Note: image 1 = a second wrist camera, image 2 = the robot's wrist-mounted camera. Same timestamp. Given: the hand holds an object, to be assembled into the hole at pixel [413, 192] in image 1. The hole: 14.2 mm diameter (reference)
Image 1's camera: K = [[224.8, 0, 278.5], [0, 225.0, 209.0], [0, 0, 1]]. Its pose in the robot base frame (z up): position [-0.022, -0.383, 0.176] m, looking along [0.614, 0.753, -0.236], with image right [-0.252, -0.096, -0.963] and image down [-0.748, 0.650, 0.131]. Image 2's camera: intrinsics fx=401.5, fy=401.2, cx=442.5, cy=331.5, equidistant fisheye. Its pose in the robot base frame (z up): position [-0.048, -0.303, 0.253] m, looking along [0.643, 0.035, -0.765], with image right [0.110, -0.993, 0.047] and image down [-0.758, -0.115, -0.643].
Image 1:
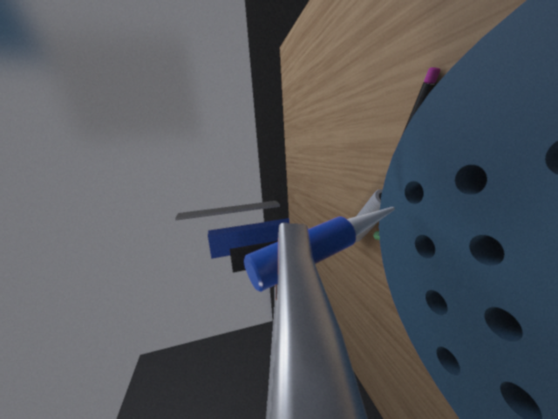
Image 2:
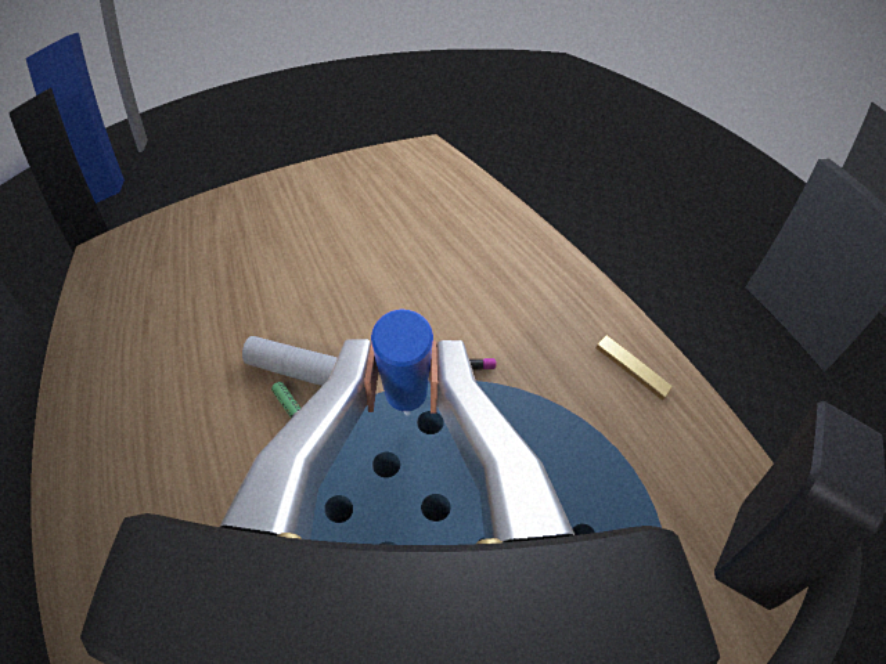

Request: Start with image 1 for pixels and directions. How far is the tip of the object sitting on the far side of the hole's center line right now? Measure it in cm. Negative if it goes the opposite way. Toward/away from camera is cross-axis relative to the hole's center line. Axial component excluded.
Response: +0.86

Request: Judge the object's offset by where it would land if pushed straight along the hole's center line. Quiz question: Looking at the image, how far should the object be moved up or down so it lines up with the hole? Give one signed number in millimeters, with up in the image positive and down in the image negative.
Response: +7.9 mm

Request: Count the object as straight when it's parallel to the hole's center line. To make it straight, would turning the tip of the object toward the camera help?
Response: Yes

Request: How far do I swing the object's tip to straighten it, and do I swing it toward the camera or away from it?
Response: 12°, toward the camera

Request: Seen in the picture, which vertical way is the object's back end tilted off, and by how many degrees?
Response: Down, 11°

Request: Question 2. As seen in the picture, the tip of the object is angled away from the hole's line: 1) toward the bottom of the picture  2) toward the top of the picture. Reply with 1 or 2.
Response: 2
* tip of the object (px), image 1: x=393, y=208
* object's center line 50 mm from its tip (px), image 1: x=334, y=235
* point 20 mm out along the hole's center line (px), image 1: x=385, y=196
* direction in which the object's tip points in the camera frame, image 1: [0.85, -0.30, 0.43]
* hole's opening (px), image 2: x=430, y=422
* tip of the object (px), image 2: x=407, y=413
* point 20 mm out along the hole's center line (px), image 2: x=431, y=403
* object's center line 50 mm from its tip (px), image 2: x=405, y=386
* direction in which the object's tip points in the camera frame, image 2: [-0.07, 0.41, 0.91]
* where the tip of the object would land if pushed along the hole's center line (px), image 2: x=408, y=421
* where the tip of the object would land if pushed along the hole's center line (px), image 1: x=404, y=206

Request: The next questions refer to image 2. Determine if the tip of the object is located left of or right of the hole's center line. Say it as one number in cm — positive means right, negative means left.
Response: -1.17

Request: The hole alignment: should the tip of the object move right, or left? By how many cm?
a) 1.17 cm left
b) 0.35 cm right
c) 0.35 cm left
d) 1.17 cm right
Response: d
